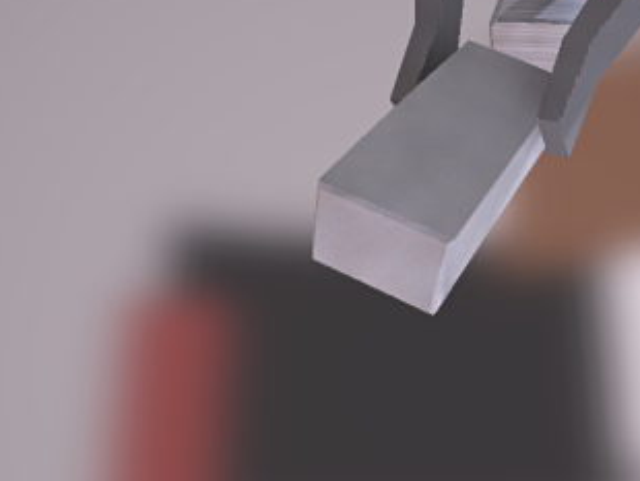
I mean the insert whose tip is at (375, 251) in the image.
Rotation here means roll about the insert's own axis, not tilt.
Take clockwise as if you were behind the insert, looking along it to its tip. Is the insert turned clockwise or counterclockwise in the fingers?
counterclockwise

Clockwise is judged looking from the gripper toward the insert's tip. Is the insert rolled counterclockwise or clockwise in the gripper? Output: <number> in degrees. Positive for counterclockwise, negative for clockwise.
16

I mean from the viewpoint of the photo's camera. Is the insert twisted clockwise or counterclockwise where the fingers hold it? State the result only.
clockwise
